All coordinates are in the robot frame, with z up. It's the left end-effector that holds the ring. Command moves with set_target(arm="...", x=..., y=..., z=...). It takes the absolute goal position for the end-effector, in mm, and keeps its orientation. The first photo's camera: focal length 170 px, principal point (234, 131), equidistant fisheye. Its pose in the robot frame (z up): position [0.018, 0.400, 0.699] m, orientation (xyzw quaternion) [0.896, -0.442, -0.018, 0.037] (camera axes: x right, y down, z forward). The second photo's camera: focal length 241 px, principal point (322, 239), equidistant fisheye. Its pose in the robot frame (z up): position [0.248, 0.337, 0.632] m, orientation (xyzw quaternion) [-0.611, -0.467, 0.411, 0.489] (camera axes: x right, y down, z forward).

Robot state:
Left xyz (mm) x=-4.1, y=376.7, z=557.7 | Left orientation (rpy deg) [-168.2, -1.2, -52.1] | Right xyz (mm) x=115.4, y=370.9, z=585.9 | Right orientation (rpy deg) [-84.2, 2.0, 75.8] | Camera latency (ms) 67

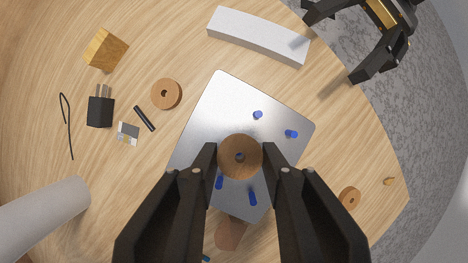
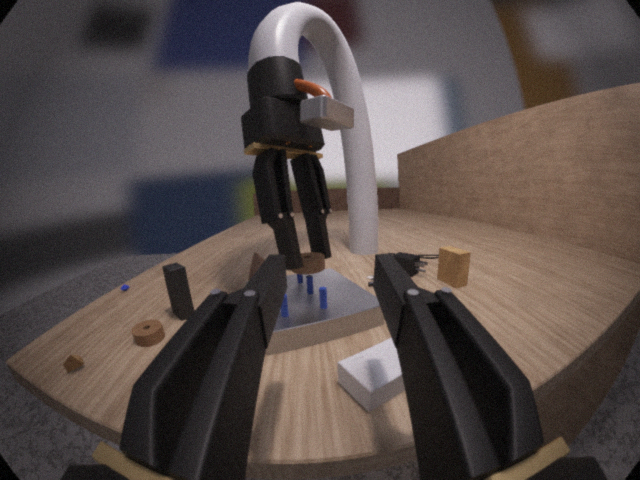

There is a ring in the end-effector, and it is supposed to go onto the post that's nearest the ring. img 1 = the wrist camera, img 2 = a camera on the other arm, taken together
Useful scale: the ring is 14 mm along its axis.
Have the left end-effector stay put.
set_target(arm="left", x=-4.1, y=376.7, z=557.7)

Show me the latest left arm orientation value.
[-168.2, -1.2, -52.1]
